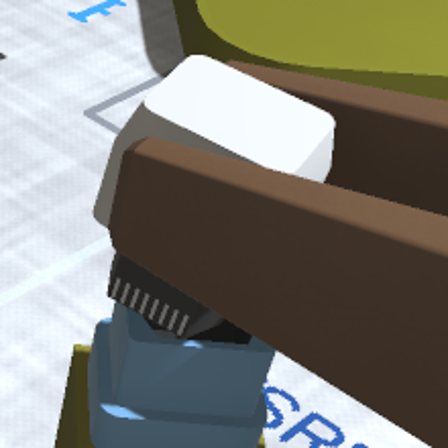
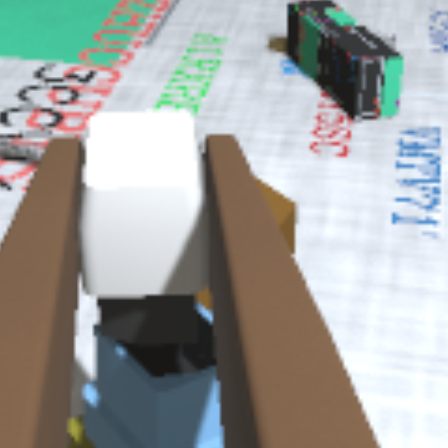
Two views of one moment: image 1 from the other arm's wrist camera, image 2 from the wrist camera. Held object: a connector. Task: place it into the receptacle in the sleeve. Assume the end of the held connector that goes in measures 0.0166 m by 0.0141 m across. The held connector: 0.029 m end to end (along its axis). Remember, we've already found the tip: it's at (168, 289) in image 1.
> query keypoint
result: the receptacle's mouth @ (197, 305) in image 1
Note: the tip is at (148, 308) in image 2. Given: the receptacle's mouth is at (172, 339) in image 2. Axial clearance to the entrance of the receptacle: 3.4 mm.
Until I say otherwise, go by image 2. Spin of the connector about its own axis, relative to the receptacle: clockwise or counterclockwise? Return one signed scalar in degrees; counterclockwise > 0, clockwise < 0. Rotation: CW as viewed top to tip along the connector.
-31
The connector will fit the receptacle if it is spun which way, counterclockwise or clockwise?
counterclockwise
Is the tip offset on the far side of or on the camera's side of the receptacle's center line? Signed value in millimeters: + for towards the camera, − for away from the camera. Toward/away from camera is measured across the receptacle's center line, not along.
-3.2
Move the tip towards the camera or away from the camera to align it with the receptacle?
towards
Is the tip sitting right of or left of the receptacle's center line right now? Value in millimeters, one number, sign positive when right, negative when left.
-3.7
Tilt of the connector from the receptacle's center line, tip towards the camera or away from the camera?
away
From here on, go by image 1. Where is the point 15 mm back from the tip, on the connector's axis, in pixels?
(202, 204)
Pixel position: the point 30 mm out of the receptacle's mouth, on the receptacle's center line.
(253, 112)
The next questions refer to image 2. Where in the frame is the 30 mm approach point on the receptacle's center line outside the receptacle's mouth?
(173, 161)
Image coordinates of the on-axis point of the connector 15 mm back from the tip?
(144, 228)
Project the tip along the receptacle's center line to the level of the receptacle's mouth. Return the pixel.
(148, 326)
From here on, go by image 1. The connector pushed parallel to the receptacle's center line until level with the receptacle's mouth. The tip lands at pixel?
(163, 309)
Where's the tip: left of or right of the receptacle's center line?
left
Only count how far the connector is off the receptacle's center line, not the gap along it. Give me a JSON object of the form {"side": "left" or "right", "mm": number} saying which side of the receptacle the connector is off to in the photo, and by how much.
{"side": "left", "mm": 4.2}
